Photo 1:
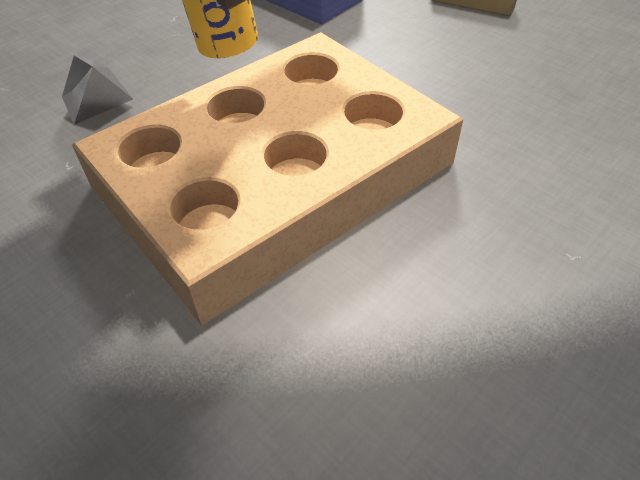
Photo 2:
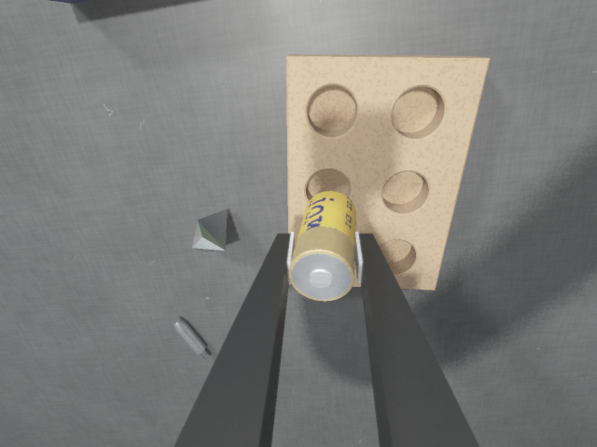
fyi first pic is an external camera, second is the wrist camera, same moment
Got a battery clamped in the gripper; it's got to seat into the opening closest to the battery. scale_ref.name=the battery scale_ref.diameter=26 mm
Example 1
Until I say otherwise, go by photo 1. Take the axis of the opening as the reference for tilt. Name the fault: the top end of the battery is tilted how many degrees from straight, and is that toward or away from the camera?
3 degrees away from the camera
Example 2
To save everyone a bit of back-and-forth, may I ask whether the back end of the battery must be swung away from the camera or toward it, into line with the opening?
Toward
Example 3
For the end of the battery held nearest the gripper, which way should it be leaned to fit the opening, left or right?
right
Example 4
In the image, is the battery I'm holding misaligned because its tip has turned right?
Yes
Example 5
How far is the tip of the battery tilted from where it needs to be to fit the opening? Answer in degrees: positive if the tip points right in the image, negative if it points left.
+6°
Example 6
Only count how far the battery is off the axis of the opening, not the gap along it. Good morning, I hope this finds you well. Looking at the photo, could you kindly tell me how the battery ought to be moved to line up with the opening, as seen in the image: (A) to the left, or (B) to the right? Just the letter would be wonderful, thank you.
A
